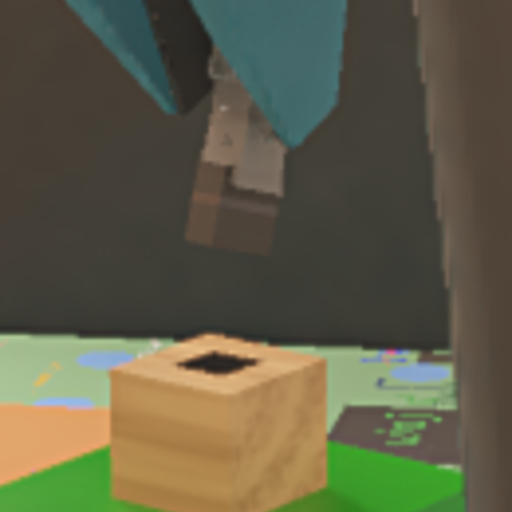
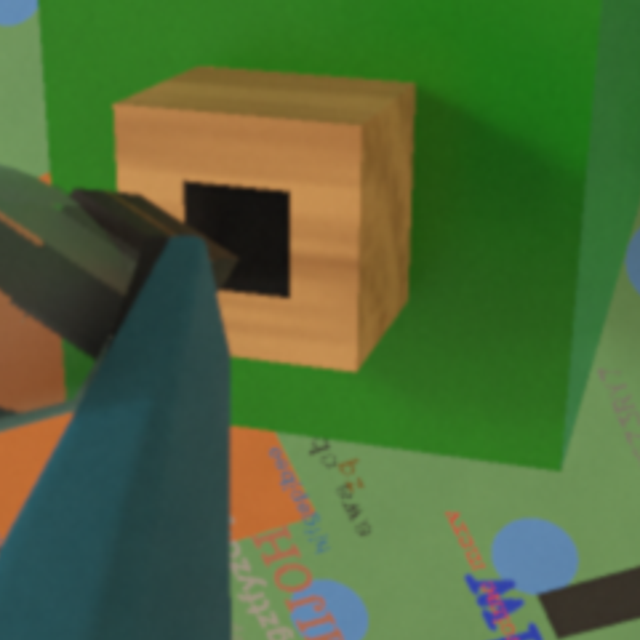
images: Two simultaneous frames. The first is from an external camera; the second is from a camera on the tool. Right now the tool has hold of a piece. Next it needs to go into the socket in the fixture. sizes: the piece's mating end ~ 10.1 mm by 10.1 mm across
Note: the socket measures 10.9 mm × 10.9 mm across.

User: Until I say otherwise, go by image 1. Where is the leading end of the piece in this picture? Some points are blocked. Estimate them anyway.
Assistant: (226, 248)

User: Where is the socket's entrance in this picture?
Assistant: (218, 363)

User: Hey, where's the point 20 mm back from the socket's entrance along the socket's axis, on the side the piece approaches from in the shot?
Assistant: (216, 241)

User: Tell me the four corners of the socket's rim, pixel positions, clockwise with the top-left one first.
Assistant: (169, 365), (213, 350), (266, 361), (222, 377)

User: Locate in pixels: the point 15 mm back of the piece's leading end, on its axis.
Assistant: (243, 155)

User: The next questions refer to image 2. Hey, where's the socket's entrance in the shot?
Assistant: (237, 240)

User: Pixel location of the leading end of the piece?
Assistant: (161, 277)

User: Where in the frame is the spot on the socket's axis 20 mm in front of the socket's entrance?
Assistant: (152, 309)

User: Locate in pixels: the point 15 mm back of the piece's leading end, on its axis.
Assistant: (83, 282)

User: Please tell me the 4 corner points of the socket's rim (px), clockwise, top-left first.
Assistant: (182, 180), (290, 190), (290, 299), (185, 287)

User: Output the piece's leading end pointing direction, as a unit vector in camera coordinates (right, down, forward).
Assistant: [0.20, -0.08, 0.98]

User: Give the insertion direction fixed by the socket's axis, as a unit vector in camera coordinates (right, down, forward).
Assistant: [0.24, -0.36, 0.90]

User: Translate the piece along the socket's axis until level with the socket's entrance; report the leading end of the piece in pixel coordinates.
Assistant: (238, 217)

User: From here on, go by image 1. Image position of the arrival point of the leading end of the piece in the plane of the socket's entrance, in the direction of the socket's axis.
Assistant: (228, 360)

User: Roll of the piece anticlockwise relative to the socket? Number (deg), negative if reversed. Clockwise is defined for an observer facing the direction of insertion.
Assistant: -26

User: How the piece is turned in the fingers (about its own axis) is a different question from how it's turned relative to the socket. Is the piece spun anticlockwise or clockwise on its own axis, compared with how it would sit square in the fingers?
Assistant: clockwise

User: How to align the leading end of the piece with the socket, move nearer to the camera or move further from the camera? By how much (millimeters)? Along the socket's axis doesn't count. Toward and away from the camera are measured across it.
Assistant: nearer, 2 mm

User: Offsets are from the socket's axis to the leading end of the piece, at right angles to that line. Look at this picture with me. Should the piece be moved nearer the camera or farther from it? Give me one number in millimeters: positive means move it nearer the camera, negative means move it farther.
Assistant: +2 mm

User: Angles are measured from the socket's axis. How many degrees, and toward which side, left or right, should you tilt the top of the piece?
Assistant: 12 degrees, left

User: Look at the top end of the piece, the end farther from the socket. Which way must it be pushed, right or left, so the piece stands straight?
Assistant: Left

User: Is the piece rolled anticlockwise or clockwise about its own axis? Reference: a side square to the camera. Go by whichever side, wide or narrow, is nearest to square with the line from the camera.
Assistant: anticlockwise

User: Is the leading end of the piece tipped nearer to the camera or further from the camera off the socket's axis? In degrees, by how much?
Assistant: nearer, 13°

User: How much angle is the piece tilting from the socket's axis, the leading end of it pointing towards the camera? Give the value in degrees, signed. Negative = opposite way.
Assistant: 13
